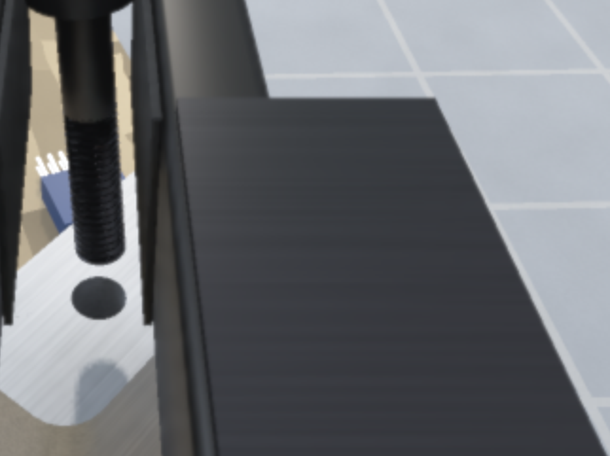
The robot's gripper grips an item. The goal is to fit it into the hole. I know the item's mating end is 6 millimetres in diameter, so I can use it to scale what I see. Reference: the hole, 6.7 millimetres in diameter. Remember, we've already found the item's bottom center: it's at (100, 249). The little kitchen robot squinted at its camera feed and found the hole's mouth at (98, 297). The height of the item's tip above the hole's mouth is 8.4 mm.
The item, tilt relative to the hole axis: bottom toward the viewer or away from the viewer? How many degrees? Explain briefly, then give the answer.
Bottom at (100, 249)
30 mm back along its center line: (83, 19)
If it were straight, that would be at (102, 33)
The difference has a component of 15.6 px away from the viewer
At about 5.54 px/mm, that's 15.6 / 5.54 = 2.8 mm
Its top leans asin(2.8 / 30) = 5° that way, so its bottom points toward the viewer
Answer: 5° toward
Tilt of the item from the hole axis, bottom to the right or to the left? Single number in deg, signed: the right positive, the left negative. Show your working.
Bottom at (100, 249)
30 mm back along its center line: (83, 19)
If it were straight, that would be at (102, 33)
The difference has a component of 19.6 px to the left
At about 10.0 px/mm, that's 19.6 / 10.0 = 2.0 mm
Its top leans asin(2.0 / 30) = 4° that way, so its bottom points to the right
Answer: 4
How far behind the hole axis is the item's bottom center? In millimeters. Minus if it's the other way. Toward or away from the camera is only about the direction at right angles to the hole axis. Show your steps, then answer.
Bottom at (100, 249), hole at (98, 297)
Gap along the axis ≈ 8.4 mm
Pushed straight in, it lands at (100, 299)
Its miss has a component of 1.5 px toward the viewer
Scale that way ≈ 6.57 px/mm
Offset = 1.5 / 6.57 = 0.2 mm
Answer: -0.2
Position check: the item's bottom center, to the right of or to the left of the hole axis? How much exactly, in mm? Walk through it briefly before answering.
Bottom at (100, 249), hole at (98, 297)
Gap along the axis ≈ 8.4 mm
Pushed straight in, it lands at (100, 299)
Its miss has a component of 1.5 px to the right
Scale that way ≈ 8.35 px/mm
Offset = 1.5 / 8.35 = 0.2 mm
Answer: 0.2 mm right
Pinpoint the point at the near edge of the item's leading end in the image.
(100, 266)
